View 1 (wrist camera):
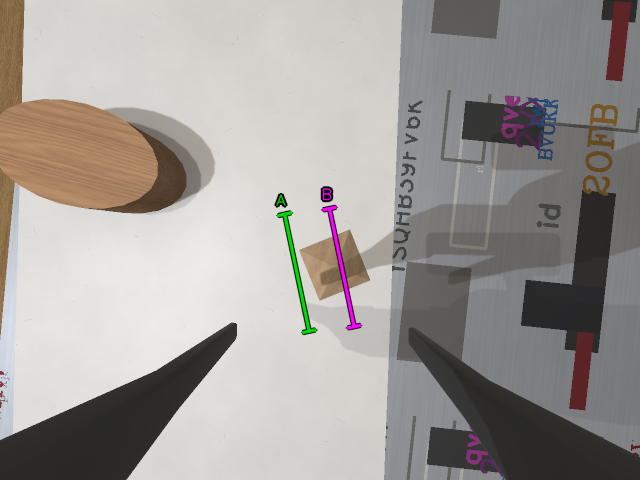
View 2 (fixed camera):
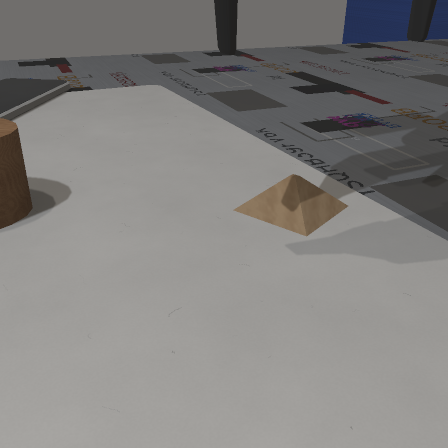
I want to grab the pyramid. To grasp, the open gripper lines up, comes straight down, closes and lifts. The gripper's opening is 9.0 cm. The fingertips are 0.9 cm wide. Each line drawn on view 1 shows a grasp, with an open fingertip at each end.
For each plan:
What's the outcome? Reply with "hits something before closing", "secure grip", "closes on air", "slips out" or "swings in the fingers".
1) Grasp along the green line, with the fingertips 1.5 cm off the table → closes on air
